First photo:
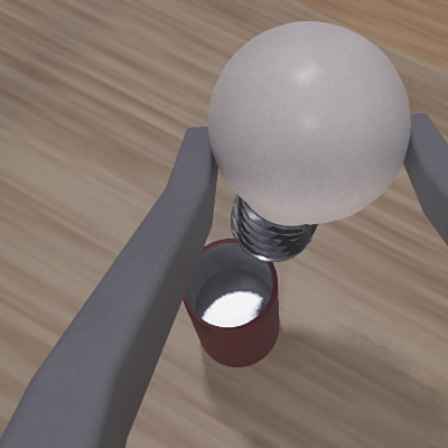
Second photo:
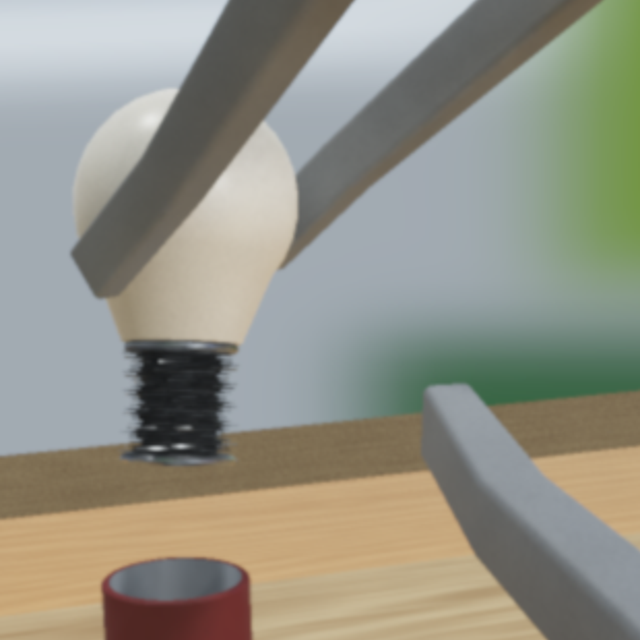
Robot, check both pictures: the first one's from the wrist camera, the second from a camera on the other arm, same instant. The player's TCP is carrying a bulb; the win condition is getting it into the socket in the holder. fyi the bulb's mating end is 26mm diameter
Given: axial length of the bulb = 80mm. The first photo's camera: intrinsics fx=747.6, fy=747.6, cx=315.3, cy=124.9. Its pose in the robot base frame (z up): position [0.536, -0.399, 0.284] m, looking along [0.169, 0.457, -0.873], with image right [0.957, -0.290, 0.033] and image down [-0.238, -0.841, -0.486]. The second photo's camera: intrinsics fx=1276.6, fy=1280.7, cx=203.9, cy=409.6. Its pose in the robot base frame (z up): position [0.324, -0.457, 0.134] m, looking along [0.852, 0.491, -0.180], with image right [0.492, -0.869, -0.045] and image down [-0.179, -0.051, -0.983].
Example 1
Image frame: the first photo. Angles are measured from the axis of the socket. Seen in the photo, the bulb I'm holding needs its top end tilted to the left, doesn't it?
Yes
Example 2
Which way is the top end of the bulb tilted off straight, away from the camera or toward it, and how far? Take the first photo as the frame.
Away from the camera, 3 degrees
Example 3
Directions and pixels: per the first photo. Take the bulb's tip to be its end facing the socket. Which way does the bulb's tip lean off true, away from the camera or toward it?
Toward
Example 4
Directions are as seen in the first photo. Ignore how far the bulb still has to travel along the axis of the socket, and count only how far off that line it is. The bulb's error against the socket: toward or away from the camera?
Away
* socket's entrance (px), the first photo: (229, 283)
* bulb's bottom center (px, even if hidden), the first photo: (271, 224)
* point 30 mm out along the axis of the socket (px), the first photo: (222, 251)
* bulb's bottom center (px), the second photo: (177, 463)
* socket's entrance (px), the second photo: (175, 578)
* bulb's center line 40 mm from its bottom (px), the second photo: (183, 277)
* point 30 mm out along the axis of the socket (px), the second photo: (168, 434)
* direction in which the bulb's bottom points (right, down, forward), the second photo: [-0.03, 1.00, 0.00]
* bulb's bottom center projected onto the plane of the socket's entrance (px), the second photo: (182, 552)
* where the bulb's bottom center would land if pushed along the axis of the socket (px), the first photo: (272, 247)
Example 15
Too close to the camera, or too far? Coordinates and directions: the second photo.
Too far.
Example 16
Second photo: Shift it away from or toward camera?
Toward
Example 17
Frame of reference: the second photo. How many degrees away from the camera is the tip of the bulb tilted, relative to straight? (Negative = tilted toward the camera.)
-11°
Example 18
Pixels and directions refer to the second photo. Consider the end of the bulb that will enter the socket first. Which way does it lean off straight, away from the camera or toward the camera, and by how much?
Toward the camera, 11°
